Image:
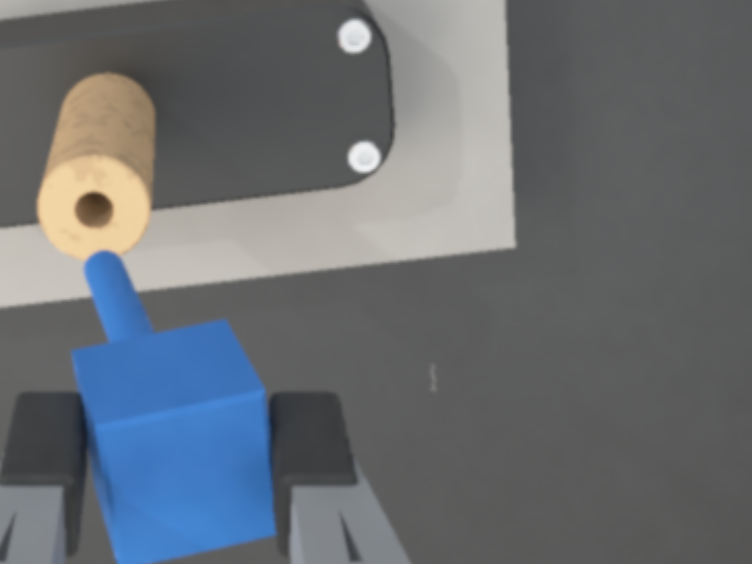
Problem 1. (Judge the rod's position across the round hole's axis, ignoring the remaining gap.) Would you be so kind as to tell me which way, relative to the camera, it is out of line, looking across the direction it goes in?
Toward the camera

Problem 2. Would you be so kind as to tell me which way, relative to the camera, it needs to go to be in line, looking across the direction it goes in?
Away from the camera

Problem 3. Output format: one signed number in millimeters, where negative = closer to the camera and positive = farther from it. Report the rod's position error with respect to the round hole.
-1.9

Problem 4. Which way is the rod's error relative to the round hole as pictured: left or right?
Right

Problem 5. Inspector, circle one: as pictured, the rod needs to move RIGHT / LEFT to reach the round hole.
Left

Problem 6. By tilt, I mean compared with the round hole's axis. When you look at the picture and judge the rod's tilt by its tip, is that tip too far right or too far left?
The tip is too far left.

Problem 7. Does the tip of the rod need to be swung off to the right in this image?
Yes.
